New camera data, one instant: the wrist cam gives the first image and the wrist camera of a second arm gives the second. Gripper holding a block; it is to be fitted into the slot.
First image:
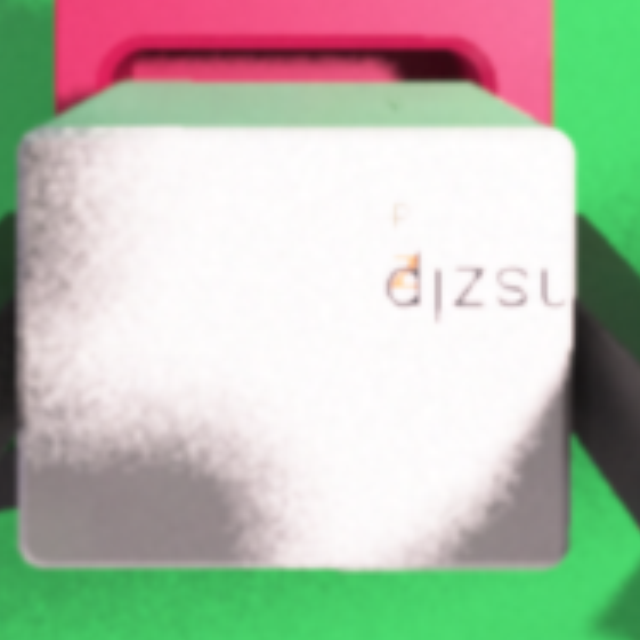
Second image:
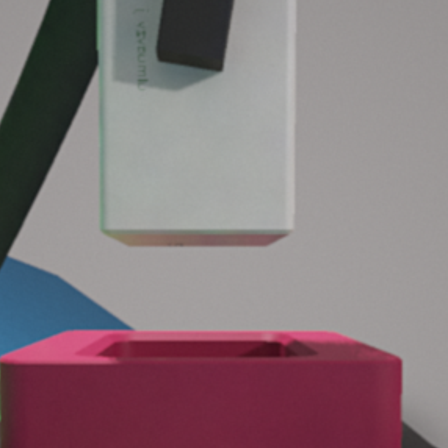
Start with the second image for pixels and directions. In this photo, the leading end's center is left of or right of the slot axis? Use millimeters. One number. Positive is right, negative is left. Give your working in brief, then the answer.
Leading end at (197, 241), slot at (197, 342)
Gap along the axis ≈ 23.4 mm
Pushed straight in, it lands at (197, 342)
Its miss has a component of 0.2 px right
Scale that way ≈ 4.32 px/mm
Offset = 0.2 / 4.32 = 0.0 mm
So: 0.0
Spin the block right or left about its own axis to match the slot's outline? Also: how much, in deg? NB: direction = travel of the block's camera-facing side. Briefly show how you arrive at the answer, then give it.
Across its leading end, its midline runs from (118, 241) to (276, 241)
Matched to the slot, that would run from (118, 241) to (276, 241)
So it's rolled about 0°
So: 0°
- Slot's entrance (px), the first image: (296, 202)
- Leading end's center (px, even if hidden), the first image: (294, 230)
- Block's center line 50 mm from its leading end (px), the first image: (294, 321)
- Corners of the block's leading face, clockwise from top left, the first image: (114, 87), (475, 88), (473, 372), (115, 371)
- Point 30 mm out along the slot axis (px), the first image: (296, 239)
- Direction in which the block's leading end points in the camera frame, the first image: [0.00, -0.03, 1.00]
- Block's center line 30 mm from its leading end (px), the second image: (197, 108)
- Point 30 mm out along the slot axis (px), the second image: (197, 212)
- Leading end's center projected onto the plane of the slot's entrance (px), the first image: (294, 202)
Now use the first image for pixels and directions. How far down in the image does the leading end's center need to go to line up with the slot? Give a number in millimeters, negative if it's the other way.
0.0
